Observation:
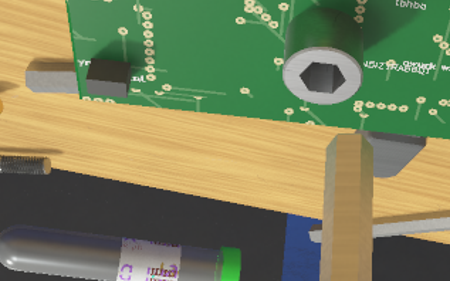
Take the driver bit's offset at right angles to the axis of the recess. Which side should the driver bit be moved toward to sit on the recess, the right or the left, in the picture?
left
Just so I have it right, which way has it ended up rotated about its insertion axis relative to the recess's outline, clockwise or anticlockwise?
Anticlockwise
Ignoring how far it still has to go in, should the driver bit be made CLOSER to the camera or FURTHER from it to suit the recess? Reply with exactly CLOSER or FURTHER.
FURTHER
